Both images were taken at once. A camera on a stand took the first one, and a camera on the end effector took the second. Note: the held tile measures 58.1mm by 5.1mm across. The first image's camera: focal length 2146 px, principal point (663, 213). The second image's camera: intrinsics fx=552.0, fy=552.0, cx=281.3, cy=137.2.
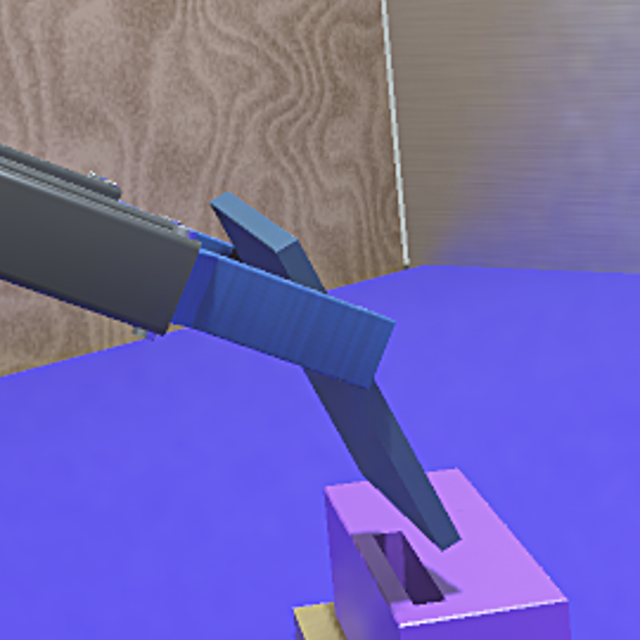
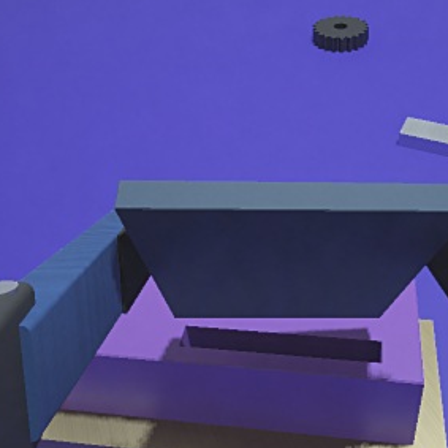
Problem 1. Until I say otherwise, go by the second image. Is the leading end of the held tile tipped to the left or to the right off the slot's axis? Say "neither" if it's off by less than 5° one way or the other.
neither
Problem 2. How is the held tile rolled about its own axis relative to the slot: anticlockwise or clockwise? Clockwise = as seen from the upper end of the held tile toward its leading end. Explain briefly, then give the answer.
Across its leading end, its midline runs from (175, 309) to (378, 309)
Matched to the slot, that would run from (177, 295) to (378, 323)
So it's rolled about 8° anticlockwise
Answer: Anticlockwise
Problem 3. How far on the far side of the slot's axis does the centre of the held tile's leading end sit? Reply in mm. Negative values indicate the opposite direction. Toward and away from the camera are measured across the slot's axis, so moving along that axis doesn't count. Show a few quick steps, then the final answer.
The second image: leading end at (277, 309), slot at (279, 343)
The first image: leading end at (409, 506), slot at (407, 566)
Let g be the gap along the axis, d the offset away from the second image's camera, and s the offset to the right in the second image
s ≈ 0.3 mm
In the second image it looks 9.2 mm out along the axis: 0.56 g + 0.83 d = 9.2
In the first image it looks 13.5 mm out along the axis: 0.96 g + 0.1 d - 0.27 s = 13.5
Solving: g = 14.0 mm, d = 1.7 mm
Answer: 1.7
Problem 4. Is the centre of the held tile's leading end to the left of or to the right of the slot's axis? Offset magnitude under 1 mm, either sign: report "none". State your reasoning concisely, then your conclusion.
Leading end at (277, 309), slot at (279, 343)
Gap along the axis ≈ 14.0 mm
Pushed straight in, it lands at (280, 338)
Its miss has a component of 1.0 px to the right
Scale that way ≈ 3.34 px/mm
Offset = 1.0 / 3.34 = 0.3 mm
Answer: none
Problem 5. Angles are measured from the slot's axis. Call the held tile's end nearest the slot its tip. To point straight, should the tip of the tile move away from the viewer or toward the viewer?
toward
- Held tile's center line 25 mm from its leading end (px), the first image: (360, 417)
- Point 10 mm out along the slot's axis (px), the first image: (403, 524)
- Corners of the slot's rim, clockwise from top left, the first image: (372, 535), (401, 530), (446, 600), (413, 605)
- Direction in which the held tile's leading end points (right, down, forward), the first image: [0.40, 0.84, 0.36]
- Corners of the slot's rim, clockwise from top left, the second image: (185, 325), (381, 341), (382, 363), (178, 346)
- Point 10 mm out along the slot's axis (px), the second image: (277, 322)
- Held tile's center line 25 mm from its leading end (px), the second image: (281, 285)
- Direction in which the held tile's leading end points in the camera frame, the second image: [-0.04, 0.51, 0.86]
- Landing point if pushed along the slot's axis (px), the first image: (414, 564)
